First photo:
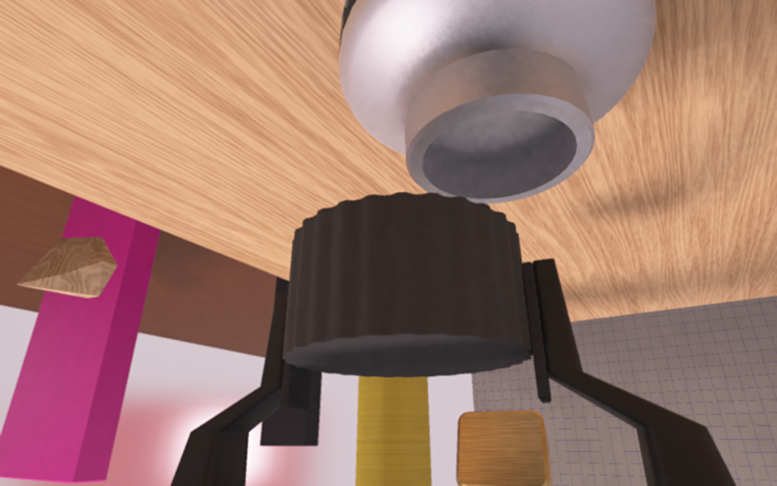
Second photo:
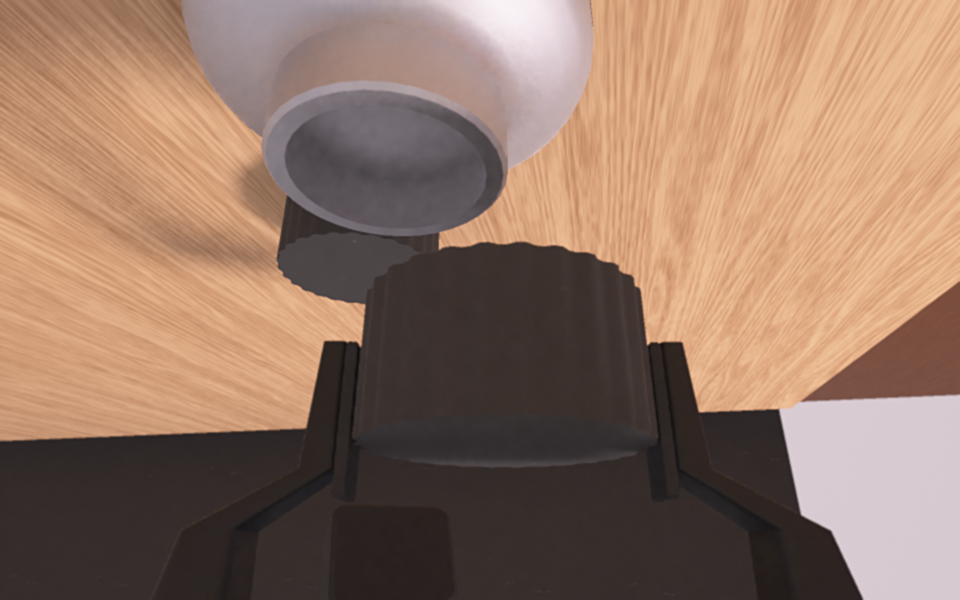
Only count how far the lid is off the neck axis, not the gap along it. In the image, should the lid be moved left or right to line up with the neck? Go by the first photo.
Right

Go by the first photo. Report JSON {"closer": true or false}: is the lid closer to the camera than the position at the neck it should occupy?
{"closer": true}

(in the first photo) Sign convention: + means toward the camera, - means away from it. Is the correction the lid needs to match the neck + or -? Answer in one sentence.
The correction is -.
